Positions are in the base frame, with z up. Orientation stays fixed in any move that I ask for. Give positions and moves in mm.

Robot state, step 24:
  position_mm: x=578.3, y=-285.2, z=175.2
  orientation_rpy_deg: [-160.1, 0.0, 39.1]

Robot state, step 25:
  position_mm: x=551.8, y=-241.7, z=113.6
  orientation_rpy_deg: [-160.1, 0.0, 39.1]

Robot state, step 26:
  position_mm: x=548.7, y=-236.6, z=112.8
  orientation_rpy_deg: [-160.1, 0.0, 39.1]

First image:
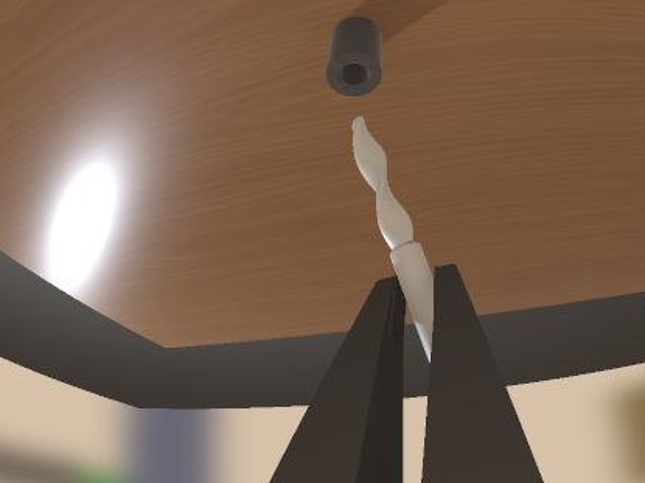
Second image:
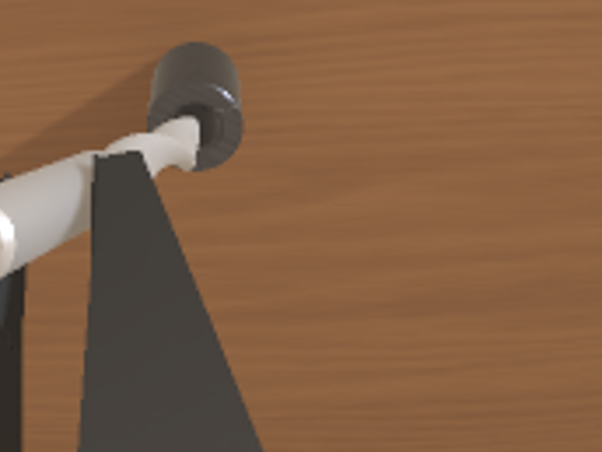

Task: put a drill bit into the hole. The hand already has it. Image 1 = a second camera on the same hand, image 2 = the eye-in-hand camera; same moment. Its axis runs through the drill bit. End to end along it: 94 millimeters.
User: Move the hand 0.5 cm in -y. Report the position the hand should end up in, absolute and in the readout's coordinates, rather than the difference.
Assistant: x=548.7, y=-241.6, z=112.8
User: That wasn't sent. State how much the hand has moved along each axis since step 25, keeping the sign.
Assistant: x=-3.1, y=5.1, z=-0.8
